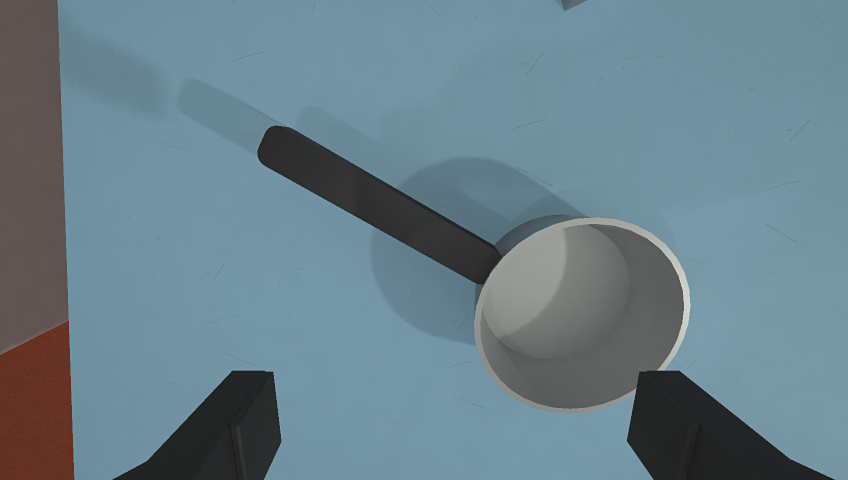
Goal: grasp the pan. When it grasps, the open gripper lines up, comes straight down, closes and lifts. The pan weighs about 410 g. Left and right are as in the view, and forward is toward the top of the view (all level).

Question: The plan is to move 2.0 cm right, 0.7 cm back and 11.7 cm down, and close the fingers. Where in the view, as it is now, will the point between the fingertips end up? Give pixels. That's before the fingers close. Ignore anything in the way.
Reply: (469, 278)

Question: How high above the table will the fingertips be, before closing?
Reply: 2.9 cm

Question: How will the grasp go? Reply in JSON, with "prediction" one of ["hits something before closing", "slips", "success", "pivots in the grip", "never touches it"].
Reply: {"prediction": "pivots in the grip"}
